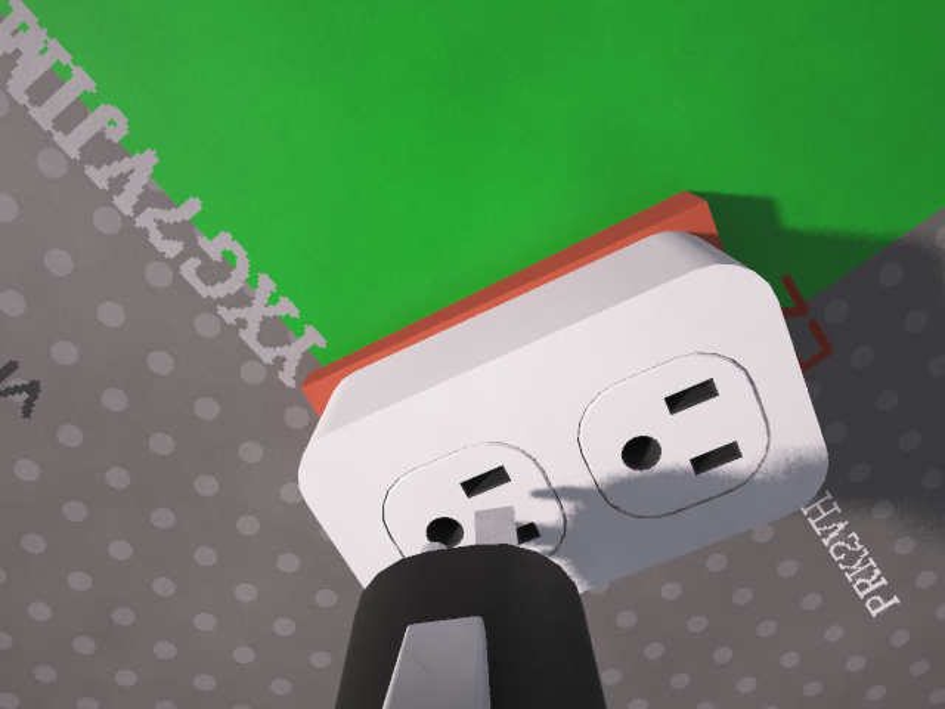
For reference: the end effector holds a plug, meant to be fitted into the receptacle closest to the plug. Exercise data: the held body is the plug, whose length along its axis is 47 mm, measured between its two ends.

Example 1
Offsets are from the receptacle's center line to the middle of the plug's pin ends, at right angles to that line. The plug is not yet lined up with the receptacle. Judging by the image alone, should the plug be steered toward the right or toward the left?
Toward the right
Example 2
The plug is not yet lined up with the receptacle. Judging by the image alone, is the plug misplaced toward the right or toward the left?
Toward the left
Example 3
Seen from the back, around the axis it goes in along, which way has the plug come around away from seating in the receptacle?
Clockwise
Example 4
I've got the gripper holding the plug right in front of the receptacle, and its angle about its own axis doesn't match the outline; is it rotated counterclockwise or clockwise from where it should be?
It's rotated 17° clockwise from where it should be.
